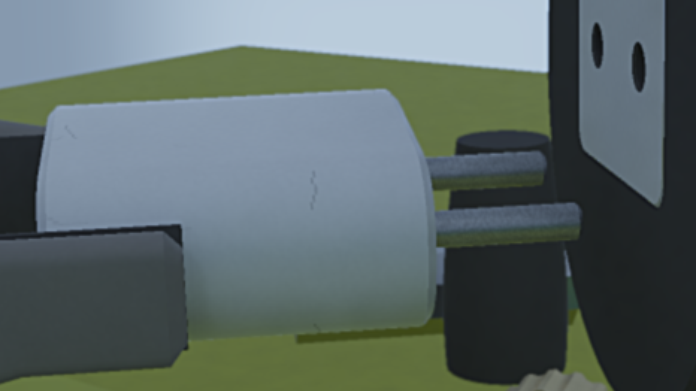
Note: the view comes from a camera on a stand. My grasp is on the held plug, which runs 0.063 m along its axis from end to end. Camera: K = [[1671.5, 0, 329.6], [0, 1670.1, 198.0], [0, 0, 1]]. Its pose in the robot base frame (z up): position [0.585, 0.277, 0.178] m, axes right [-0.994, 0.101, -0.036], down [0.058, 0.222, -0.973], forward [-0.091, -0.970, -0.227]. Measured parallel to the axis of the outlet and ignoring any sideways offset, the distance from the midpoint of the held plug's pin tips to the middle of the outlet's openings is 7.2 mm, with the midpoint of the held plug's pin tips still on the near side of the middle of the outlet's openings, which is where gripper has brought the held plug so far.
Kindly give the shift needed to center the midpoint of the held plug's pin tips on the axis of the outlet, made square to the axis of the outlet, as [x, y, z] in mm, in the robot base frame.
[0.0, -0.5, 16.9]
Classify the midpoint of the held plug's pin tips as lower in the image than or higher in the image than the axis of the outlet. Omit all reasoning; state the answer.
Lower
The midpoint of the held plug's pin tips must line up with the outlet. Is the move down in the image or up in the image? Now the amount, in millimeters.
16.7 mm up
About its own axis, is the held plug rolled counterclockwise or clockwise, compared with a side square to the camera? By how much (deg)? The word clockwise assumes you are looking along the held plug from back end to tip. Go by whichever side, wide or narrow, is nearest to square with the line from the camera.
21° clockwise
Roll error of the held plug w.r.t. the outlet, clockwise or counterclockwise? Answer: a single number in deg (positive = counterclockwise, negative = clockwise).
-8
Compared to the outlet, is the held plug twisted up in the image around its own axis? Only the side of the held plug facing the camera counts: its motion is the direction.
No
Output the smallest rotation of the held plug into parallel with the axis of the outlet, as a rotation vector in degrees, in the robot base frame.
[0, 0, 0]
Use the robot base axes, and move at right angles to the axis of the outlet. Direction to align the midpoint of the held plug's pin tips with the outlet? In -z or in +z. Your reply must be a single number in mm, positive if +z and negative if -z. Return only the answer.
+16.9
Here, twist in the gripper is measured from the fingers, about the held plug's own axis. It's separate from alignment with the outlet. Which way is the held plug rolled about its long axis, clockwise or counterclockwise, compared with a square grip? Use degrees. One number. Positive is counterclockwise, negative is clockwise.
-3
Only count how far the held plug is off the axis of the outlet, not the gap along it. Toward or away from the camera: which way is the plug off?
Away from the camera
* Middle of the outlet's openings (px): (617, 55)
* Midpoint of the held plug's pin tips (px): (561, 193)
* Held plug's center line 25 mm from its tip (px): (362, 204)
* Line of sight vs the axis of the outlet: 75°
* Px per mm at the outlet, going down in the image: 8.1
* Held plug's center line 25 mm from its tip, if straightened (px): (362, 204)
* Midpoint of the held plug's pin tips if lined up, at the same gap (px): (559, 58)
